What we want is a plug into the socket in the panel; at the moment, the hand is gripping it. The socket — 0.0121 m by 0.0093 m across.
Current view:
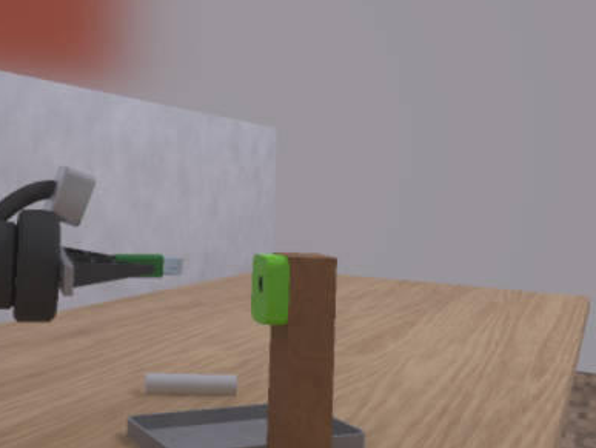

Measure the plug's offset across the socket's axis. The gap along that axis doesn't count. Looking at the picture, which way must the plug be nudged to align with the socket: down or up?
Down
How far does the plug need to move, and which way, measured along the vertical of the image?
12 mm toward the bottom
